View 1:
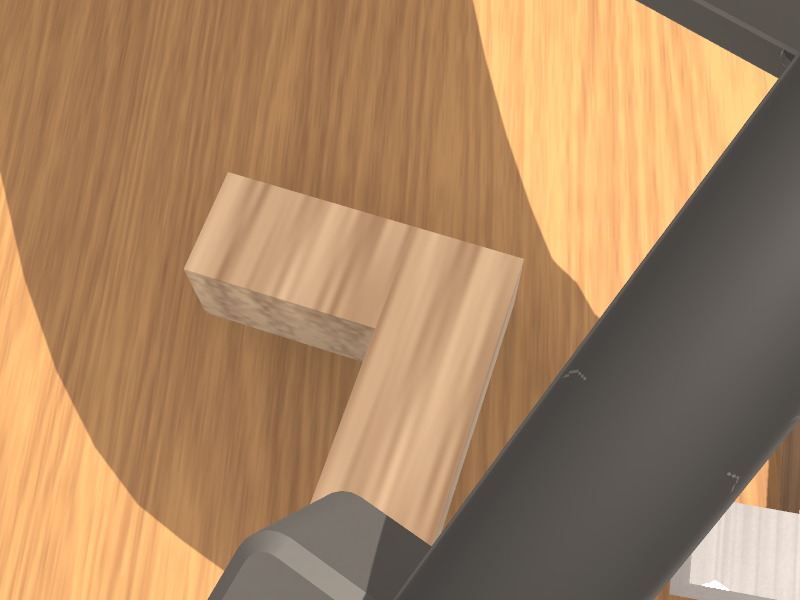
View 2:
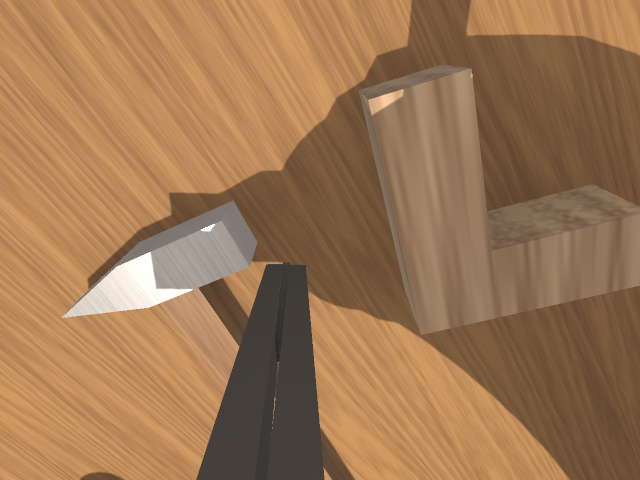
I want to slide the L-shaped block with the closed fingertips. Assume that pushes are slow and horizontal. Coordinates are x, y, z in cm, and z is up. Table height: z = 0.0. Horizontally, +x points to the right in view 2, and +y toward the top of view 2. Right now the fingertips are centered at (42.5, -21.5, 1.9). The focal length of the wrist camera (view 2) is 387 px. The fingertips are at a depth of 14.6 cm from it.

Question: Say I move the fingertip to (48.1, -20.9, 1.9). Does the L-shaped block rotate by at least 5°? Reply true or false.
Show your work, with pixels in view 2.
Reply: The push goes from (286, 273) to (436, 259).
In view 2, it goes mostly right.
The center of mass is at (474, 222). Projected to the push's height, it's at (479, 228).
The push's line passes below the center of mass.
Pushing right, below the center of mass, turns it counterclockwise.
Answer: true

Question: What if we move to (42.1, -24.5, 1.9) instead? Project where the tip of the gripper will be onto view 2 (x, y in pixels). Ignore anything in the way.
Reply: (279, 336)

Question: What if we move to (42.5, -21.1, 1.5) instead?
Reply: (287, 258)

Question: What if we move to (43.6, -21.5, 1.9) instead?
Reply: (316, 273)

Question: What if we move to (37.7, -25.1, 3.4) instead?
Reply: (162, 375)

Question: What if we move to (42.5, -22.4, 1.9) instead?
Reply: (287, 294)

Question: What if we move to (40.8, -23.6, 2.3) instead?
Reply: (244, 326)

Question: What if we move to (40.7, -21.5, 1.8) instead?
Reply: (240, 273)
